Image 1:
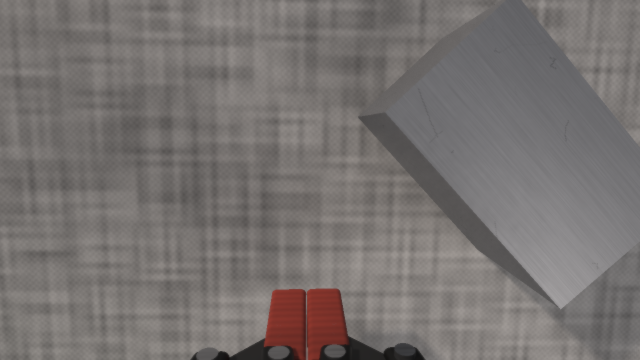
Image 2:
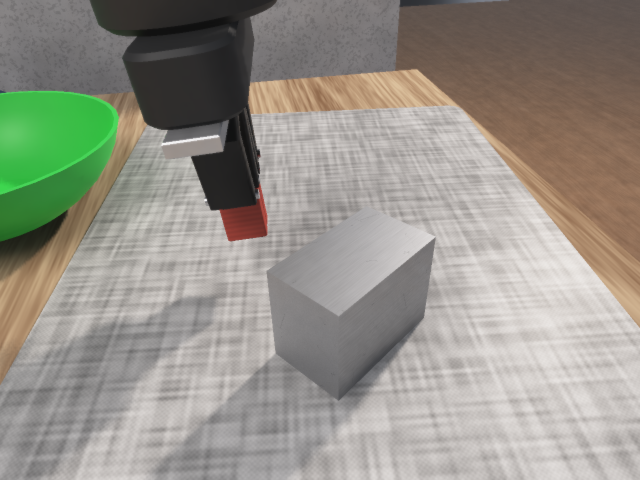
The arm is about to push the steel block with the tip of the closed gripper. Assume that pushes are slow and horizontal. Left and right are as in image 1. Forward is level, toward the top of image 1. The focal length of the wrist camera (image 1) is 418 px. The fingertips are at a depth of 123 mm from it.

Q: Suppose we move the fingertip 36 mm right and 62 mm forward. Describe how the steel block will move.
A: It slides, and turns clockwise by about 40° (seen from above).

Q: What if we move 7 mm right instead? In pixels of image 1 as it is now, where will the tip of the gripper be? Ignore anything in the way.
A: [331, 319]

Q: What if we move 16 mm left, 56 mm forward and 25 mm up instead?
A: [233, 128]

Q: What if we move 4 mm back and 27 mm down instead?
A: [306, 296]
